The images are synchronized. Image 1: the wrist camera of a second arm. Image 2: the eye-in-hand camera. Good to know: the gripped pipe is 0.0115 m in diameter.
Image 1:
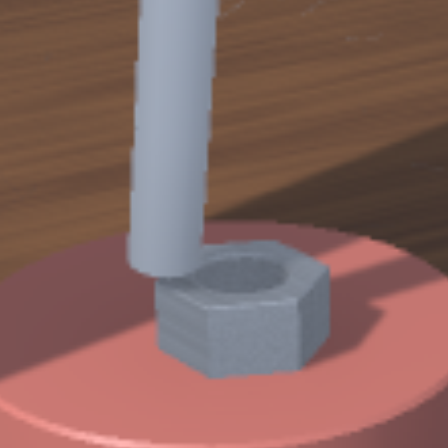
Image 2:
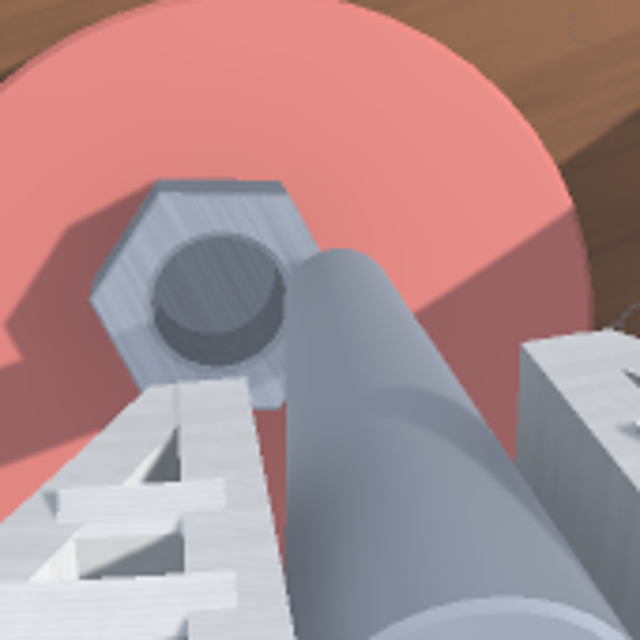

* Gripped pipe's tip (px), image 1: (164, 260)
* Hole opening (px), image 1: (242, 272)
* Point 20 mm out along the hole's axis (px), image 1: (237, 155)
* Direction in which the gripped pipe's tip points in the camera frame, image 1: [-0.04, 0.89, 0.46]
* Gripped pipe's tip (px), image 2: (338, 301)
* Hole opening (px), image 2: (219, 303)
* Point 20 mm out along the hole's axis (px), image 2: (228, 347)
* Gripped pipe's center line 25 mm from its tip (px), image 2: (349, 337)
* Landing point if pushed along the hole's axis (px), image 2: (334, 294)
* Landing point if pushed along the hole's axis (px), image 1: (165, 281)
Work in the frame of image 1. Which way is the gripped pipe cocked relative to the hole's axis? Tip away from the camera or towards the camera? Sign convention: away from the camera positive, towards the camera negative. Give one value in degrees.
4
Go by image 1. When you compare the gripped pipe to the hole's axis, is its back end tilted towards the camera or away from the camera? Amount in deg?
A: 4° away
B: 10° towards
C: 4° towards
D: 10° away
C
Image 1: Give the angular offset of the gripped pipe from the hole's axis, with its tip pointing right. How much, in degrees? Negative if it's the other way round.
-6
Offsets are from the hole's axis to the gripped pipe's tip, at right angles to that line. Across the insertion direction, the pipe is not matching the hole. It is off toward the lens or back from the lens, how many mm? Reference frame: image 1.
Toward the lens, 2.3 mm.
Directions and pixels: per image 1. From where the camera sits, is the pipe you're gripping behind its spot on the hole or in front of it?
In front
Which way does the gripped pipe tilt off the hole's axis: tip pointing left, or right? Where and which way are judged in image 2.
Right
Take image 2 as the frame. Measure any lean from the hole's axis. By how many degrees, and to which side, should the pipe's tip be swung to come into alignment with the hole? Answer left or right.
5 degrees, left
